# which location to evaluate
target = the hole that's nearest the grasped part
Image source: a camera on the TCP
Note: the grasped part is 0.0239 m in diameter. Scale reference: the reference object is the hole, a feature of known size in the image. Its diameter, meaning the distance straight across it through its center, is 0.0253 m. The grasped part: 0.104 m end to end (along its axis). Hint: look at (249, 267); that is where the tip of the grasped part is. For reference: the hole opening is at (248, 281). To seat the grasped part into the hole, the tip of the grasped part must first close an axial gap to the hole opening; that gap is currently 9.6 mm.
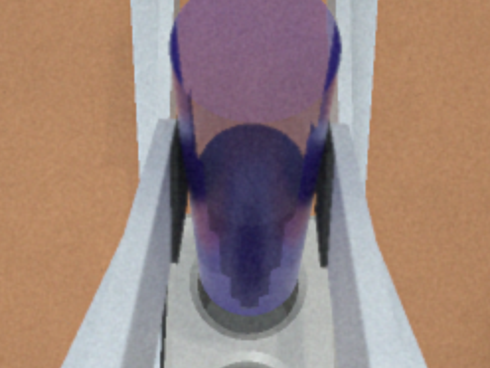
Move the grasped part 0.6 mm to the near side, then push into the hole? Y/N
Yes. It's already straight, so go ahead.
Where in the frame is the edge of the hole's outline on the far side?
(251, 232)
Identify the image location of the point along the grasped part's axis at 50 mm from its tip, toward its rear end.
(251, 189)
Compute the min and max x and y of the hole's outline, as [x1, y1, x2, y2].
[197, 233, 298, 331]
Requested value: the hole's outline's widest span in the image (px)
102 px
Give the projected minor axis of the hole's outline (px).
98 px
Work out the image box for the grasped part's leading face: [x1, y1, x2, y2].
[204, 225, 293, 311]
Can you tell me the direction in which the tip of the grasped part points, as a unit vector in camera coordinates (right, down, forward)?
[-0.01, 0.43, 0.90]
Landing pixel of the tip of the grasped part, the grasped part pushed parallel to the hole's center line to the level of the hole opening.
(248, 278)
